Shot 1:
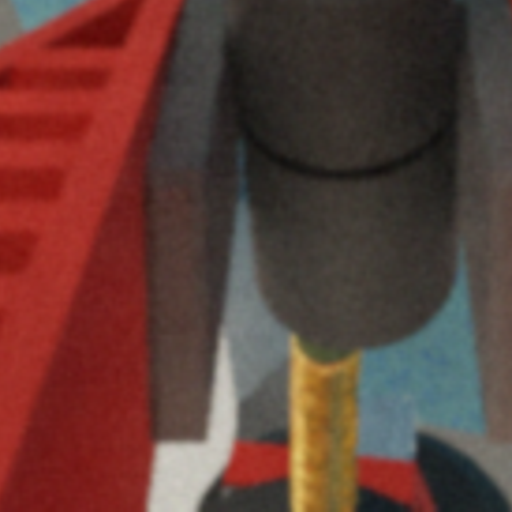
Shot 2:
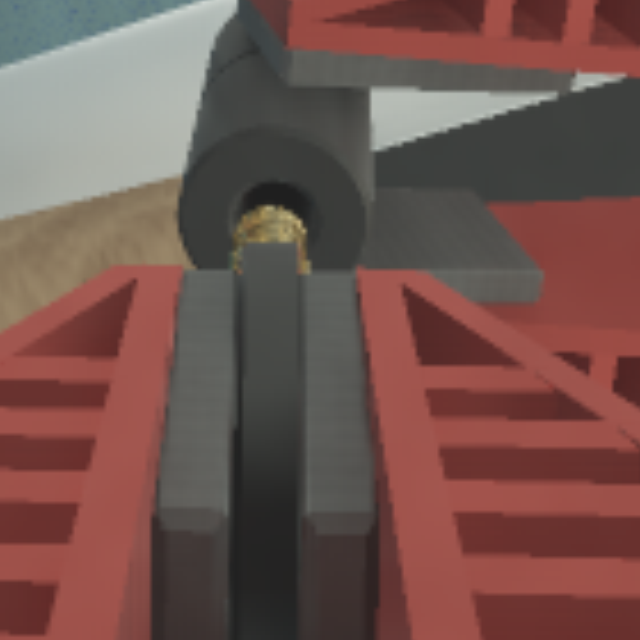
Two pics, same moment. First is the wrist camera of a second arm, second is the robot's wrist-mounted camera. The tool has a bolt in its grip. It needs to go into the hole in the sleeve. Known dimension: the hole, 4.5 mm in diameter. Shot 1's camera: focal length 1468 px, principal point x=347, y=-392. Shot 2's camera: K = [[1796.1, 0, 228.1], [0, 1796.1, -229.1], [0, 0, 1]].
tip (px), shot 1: x=326, y=337
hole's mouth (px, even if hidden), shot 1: x=356, y=262
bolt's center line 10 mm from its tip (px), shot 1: x=324, y=455
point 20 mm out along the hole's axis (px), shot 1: x=369, y=490
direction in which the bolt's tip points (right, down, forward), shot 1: [0.02, -0.90, -0.43]
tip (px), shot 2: x=269, y=240
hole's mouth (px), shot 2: x=274, y=221
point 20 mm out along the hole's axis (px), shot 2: x=255, y=416
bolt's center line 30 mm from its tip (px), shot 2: x=264, y=576
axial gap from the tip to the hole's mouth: 6.3 mm
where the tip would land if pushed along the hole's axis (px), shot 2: x=274, y=189
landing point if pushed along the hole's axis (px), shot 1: x=320, y=260

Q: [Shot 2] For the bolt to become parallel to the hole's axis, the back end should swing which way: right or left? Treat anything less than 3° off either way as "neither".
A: neither

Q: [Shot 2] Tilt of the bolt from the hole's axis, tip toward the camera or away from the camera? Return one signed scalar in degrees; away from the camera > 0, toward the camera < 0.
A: 3

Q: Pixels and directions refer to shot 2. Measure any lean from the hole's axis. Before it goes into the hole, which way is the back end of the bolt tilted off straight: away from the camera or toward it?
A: The back end is tilted 3° toward the camera.

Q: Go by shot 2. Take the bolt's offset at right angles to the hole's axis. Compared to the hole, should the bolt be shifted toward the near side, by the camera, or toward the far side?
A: Toward the far side, 2.0 mm.

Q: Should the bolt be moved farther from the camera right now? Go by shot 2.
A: Yes
